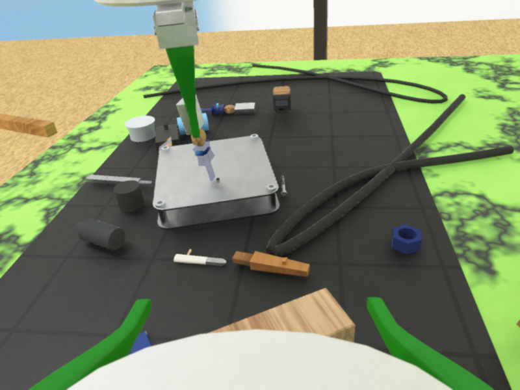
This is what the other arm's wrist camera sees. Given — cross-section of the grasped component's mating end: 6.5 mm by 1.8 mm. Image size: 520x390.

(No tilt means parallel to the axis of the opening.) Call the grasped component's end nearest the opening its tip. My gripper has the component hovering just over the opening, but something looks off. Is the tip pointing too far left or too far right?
Too far right.
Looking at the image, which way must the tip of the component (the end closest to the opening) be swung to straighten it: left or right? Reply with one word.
left
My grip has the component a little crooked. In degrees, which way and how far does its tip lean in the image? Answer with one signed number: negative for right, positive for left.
-8°
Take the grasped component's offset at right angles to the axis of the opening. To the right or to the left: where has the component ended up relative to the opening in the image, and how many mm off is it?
To the left, 3.5 mm
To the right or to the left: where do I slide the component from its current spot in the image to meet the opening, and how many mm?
To the right, 3.5 mm
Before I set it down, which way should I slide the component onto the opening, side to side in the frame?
Right
